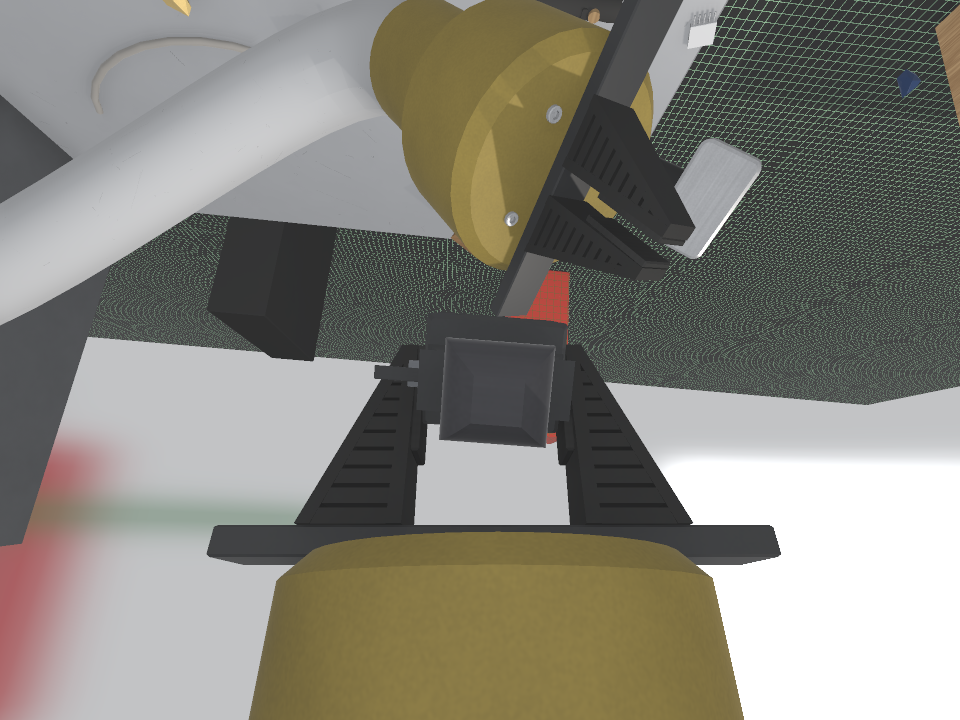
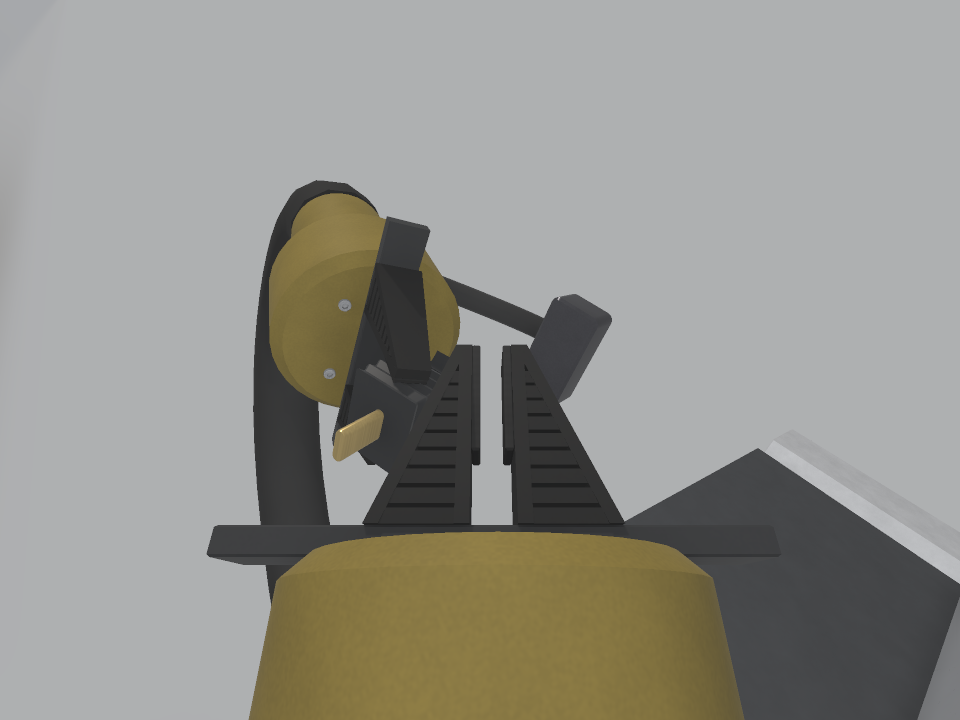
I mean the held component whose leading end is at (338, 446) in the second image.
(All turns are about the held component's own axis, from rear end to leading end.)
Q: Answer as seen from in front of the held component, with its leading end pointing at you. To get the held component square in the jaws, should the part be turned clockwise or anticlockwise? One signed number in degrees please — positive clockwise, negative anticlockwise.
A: 4.4
